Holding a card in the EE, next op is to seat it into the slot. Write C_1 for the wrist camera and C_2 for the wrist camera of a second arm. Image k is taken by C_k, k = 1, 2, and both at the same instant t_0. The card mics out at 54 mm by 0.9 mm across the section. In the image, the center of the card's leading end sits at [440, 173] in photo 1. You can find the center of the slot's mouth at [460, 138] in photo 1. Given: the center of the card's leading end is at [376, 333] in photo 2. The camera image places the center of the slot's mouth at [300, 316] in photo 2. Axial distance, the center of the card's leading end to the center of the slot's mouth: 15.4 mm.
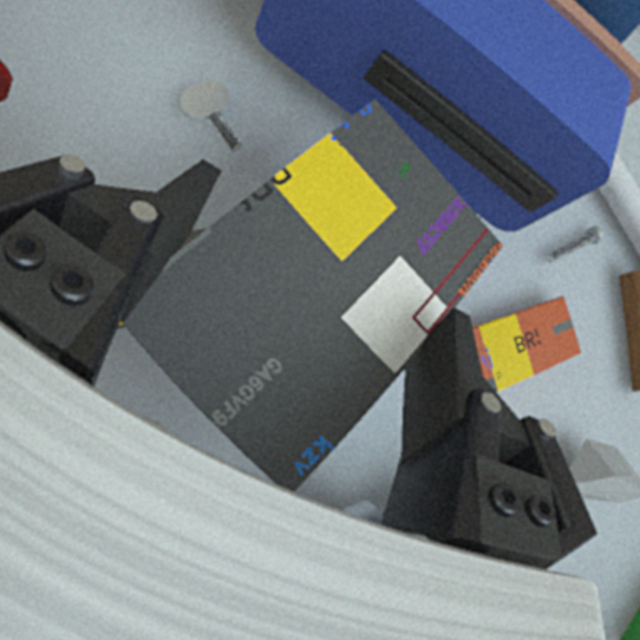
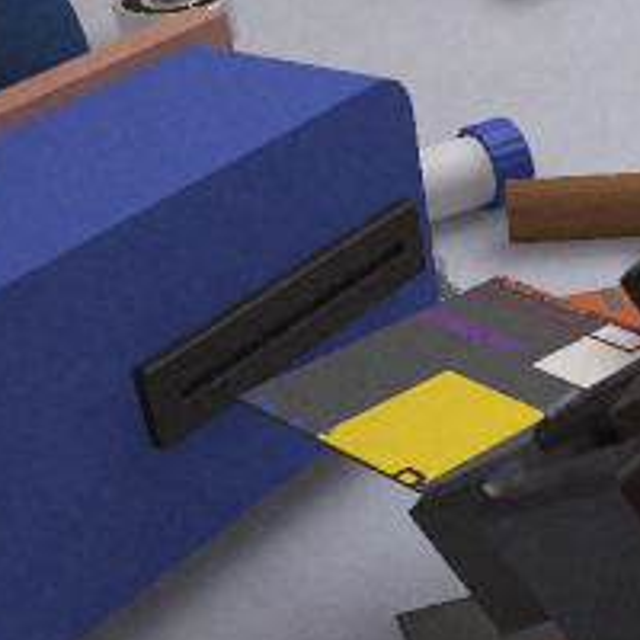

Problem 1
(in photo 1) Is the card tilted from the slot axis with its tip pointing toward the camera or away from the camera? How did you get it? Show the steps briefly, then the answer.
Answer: If it were straight, the card would be seen about 53° from end-on
It's seen about 51° from end-on
Its rear end leans 53 - 51 = 2° toward the camera, so its tip points away from the camera
So: away
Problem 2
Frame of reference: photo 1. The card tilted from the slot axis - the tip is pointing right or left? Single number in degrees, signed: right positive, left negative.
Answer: 11
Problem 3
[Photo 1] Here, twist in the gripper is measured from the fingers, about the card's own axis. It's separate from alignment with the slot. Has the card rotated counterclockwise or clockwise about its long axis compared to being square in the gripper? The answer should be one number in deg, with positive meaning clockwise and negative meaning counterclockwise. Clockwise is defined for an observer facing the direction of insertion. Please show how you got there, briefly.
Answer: Across its tip, its midline runs from [377, 103] to [499, 242]
Square in the fingers, that would run from [376, 105] to [501, 241]
So it's rolled about 2° clockwise
So: 2
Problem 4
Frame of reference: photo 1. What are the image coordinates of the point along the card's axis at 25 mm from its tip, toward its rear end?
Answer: [383, 229]
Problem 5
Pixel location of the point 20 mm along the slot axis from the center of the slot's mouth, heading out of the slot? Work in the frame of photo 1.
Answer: [432, 186]
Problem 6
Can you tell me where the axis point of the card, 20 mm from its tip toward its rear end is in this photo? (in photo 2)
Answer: [464, 372]
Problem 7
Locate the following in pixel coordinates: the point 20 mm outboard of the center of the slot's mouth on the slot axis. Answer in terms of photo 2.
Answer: [400, 342]
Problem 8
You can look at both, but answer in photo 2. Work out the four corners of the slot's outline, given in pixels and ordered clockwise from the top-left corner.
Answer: [180, 389], [402, 241], [404, 253], [183, 402]
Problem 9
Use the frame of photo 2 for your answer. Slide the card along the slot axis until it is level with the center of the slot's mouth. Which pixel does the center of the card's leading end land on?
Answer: [300, 313]
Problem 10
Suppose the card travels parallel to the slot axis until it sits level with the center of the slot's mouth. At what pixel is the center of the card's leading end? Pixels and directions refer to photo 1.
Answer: [461, 137]
